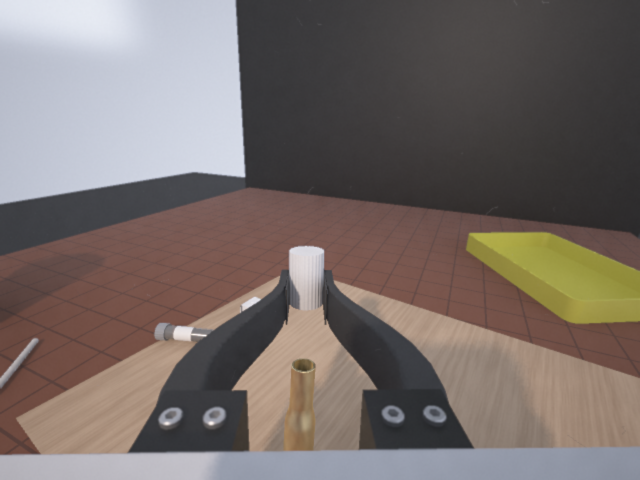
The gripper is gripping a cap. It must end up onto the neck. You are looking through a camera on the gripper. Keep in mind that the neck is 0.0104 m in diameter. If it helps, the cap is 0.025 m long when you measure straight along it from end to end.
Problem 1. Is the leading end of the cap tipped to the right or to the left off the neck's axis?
right

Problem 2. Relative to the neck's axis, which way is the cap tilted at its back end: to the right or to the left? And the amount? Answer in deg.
3° left
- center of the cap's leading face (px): [306, 302]
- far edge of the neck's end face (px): [304, 358]
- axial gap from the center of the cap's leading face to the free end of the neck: 22 mm
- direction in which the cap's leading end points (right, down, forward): [-0.02, 0.97, 0.25]
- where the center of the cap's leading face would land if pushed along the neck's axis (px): [303, 345]

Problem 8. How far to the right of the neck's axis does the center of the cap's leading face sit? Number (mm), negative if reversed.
-1
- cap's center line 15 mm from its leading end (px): [306, 272]

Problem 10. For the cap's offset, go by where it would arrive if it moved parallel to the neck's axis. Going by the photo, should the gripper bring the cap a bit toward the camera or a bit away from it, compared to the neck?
A bit toward the camera, 16 mm.
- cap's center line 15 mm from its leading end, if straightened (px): [308, 271]
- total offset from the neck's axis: 16 mm
